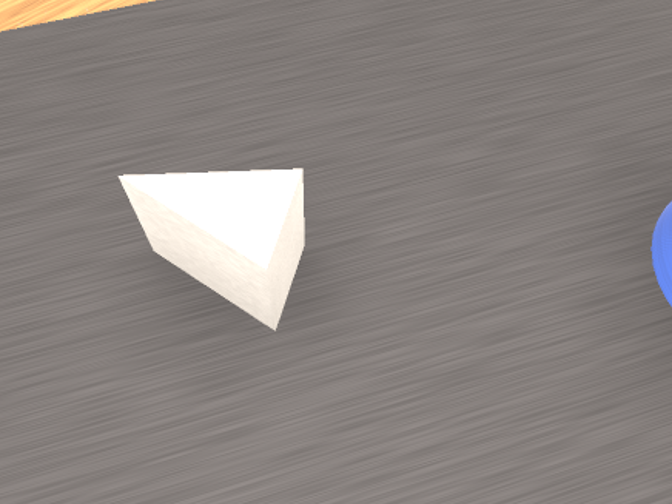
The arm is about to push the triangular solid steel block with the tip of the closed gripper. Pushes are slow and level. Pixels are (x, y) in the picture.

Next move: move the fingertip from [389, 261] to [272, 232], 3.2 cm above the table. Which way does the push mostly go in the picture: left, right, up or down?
left

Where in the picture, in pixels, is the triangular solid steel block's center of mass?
[237, 242]

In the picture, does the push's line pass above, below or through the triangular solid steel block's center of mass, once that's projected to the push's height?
Through it

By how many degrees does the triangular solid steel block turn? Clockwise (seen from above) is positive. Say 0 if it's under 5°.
0
